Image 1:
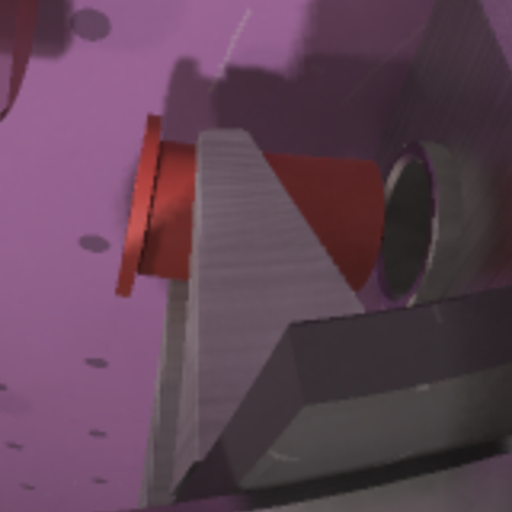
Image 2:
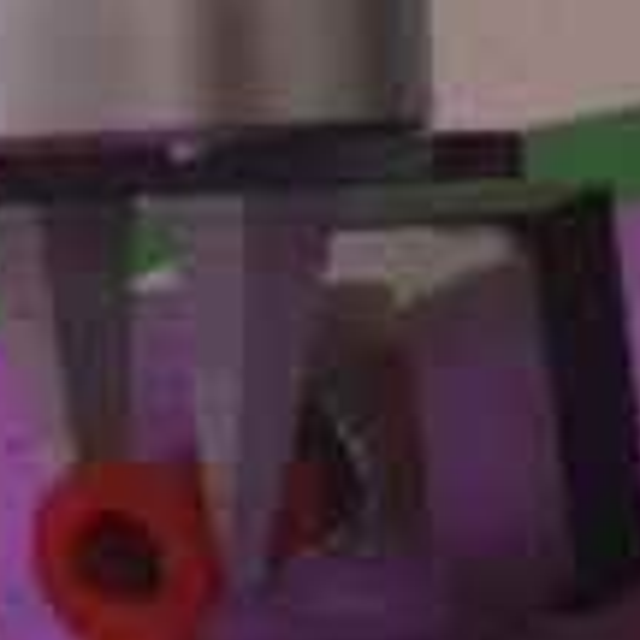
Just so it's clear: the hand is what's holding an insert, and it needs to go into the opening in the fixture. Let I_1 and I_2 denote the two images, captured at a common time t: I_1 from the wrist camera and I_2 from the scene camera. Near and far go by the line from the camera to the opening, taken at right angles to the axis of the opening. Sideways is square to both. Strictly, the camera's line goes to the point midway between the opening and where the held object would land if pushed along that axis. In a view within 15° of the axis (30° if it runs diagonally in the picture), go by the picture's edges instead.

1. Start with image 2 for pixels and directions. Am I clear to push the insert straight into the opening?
Yes. It's lined up and straight, so push it straight in.
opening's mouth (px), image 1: (400, 227)
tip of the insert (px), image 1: (360, 226)
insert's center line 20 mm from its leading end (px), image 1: (222, 216)
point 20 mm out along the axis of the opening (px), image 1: (265, 220)
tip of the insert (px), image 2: (258, 492)
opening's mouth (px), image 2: (283, 479)
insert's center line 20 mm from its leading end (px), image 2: (173, 535)
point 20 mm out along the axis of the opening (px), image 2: (200, 521)
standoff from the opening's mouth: 6.2 mm
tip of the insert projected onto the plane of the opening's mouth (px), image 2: (283, 479)
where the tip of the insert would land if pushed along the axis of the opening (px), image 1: (400, 227)
